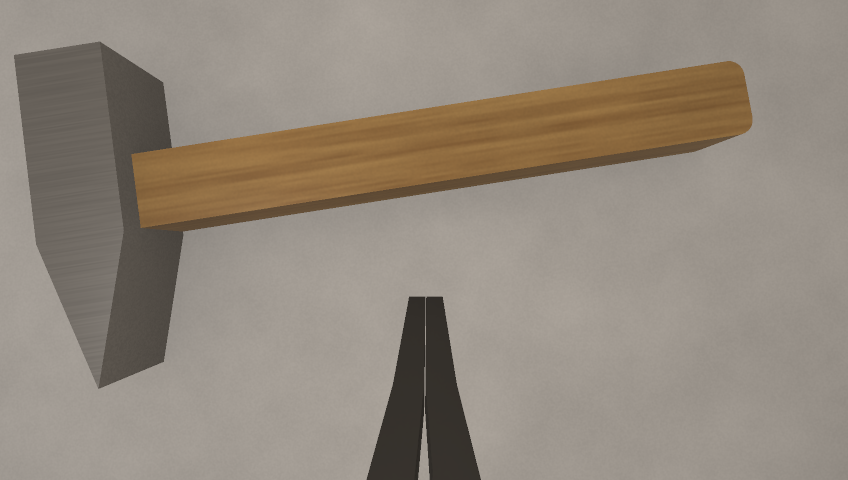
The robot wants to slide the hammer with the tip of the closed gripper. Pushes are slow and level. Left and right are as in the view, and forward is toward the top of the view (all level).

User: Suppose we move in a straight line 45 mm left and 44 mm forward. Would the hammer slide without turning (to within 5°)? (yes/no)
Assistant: no

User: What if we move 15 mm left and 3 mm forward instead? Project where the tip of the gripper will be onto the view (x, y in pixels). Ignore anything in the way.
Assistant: (372, 300)

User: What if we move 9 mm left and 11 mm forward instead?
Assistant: (395, 271)
